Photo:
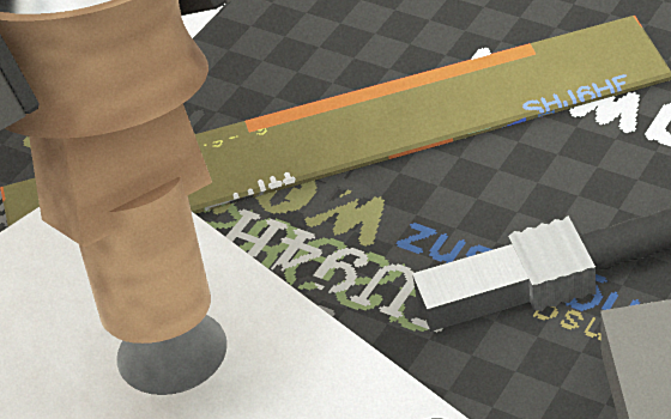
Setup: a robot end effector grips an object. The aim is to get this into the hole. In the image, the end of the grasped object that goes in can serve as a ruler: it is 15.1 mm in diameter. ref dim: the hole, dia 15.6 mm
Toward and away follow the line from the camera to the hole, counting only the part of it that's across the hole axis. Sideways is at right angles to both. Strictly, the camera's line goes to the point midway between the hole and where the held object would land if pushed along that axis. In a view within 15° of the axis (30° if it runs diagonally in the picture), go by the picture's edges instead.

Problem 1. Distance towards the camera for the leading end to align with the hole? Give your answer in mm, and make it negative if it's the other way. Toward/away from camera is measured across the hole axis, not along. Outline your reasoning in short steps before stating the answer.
Leading end at [157, 311], hole at [172, 351]
Gap along the axis ≈ 8.8 mm
Pushed straight in, it lands at [171, 351]
Its miss has a component of 0.2 px towards the camera
Scale that way ≈ 5.27 px/mm
Offset = 0.2 / 5.27 = 0.0 mm
=> 0.0

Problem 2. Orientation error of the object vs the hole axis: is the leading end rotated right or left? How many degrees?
Left, 4°

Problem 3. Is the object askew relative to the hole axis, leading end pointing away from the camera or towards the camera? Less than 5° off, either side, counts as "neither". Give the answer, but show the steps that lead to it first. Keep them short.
If it were straight, the object would be seen about 43° from end-on
It's seen about 56° from end-on
Its tail end leans 56 - 43 = 13° away from the camera, so its leading end points towards the camera
=> Towards
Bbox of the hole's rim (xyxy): [116, 309, 227, 394]
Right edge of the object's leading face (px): [208, 297]
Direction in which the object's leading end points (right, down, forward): [0.06, 0.80, 0.60]
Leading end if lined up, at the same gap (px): [157, 311]
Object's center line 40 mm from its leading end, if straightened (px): [78, 91]
